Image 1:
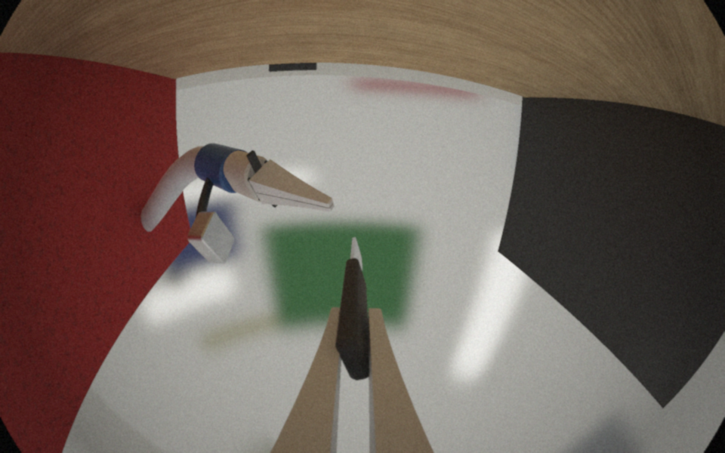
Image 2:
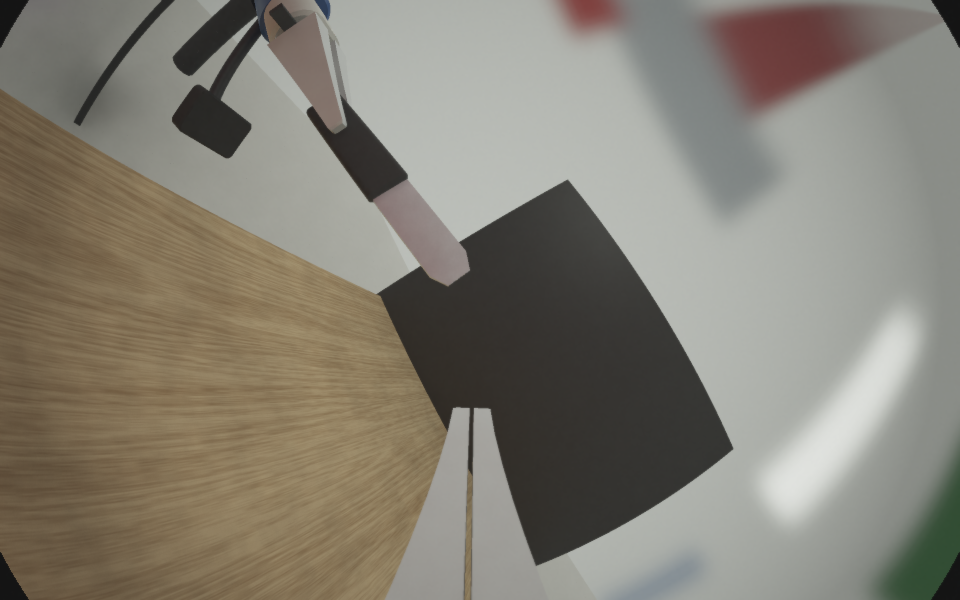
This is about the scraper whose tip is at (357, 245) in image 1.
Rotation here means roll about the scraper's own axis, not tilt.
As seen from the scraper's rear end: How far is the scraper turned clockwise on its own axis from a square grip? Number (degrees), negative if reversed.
-18
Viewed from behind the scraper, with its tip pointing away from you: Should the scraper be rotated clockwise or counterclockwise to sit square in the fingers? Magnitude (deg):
clockwise, 18°
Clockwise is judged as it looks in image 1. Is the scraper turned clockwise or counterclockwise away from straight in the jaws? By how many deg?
counterclockwise, 18°
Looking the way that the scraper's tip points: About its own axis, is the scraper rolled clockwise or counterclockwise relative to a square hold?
counterclockwise
